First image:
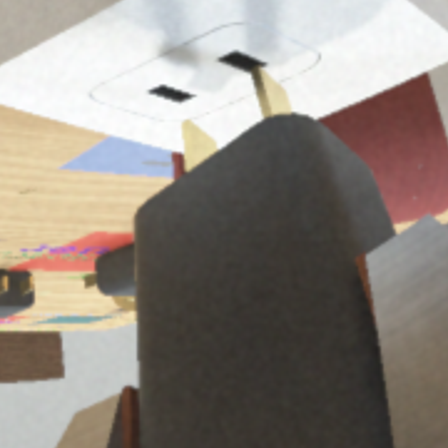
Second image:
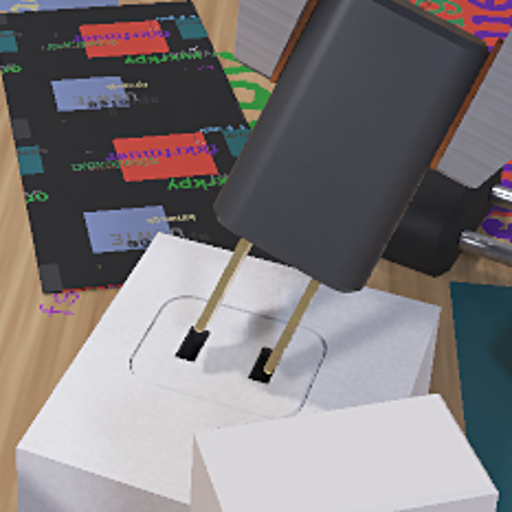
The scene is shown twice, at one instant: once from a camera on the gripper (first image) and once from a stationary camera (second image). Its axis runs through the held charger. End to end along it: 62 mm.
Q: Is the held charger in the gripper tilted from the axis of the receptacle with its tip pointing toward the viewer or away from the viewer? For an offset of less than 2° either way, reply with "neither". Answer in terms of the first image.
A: Away

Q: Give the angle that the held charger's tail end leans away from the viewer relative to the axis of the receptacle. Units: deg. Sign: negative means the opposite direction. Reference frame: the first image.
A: -31.0

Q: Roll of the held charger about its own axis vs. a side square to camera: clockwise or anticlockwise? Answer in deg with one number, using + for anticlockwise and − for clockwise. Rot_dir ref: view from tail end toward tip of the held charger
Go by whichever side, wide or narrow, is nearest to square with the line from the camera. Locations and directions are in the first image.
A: +30.0

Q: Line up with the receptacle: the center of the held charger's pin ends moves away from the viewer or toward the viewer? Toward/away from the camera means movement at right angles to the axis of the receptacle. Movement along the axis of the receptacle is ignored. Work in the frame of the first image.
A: Toward

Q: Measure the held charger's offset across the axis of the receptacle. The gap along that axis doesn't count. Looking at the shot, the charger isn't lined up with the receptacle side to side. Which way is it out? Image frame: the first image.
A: Right

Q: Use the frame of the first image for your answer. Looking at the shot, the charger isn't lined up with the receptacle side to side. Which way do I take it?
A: Left

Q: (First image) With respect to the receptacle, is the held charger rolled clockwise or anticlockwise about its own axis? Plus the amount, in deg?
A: 0.0°

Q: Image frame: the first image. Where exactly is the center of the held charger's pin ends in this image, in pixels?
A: [232, 105]

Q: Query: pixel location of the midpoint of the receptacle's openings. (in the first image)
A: [206, 78]

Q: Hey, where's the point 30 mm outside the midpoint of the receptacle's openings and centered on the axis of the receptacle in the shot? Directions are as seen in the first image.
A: [241, 287]

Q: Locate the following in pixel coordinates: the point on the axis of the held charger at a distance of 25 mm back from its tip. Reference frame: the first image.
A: [260, 235]

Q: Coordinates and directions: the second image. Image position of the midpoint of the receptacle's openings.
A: [228, 354]

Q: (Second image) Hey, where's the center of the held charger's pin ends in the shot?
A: [235, 347]

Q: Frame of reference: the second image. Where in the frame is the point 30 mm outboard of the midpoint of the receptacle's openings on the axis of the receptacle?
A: [238, 206]

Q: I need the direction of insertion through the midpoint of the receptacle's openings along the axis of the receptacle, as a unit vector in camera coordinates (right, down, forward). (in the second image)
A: [-0.02, 0.89, 0.45]

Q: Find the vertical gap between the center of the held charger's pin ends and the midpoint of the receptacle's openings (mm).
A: 4.3 mm

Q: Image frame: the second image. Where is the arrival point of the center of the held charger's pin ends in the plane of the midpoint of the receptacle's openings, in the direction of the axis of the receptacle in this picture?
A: [234, 368]

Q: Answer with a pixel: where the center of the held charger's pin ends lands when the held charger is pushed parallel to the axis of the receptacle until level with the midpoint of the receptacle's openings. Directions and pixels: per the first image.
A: [227, 78]

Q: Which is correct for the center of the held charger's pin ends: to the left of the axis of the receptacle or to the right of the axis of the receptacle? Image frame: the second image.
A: Right
